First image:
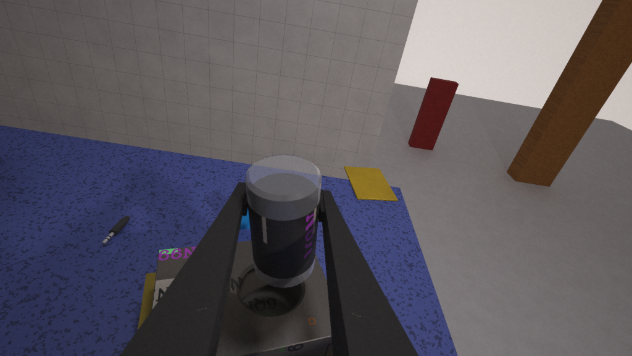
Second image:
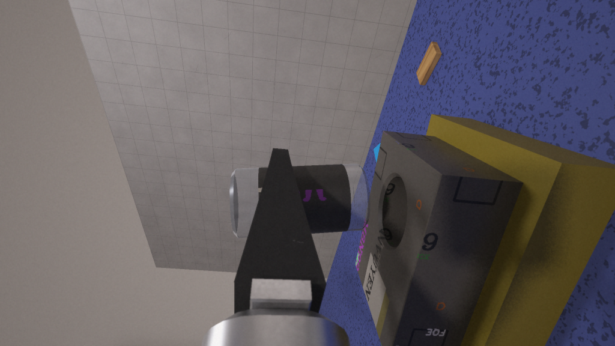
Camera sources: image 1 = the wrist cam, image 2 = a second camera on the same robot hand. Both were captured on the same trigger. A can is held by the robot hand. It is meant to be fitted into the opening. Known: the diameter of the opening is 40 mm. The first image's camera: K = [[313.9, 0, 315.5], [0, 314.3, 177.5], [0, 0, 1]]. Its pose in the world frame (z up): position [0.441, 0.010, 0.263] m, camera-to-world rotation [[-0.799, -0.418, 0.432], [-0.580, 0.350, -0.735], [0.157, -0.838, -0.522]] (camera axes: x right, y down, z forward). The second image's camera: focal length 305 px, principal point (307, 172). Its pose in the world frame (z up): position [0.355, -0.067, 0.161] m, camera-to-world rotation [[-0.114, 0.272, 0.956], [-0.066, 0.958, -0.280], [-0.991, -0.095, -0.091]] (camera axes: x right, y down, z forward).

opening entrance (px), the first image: (271, 285)
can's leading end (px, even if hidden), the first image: (284, 263)
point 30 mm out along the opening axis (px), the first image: (275, 252)
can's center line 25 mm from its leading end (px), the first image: (284, 235)
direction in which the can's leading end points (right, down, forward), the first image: [-0.06, 0.79, 0.61]
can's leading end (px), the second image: (361, 196)
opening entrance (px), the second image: (390, 211)
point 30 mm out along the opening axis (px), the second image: (339, 206)
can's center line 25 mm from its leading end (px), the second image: (316, 198)
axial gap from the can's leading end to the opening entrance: 18.4 mm
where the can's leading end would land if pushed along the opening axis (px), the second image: (392, 199)
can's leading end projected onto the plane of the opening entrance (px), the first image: (281, 282)
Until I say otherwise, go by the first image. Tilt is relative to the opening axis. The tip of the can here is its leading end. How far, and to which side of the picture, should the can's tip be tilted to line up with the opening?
6° to the left
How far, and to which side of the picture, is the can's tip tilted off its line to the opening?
6° to the right
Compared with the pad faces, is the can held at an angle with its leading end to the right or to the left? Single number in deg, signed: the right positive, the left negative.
6
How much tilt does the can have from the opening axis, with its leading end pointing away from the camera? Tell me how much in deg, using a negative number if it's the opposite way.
6
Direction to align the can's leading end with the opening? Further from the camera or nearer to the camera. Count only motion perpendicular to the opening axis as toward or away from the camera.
nearer
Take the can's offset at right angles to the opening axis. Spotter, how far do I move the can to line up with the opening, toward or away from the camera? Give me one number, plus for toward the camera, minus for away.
+3.1 mm
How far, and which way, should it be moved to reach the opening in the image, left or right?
6.2 mm left
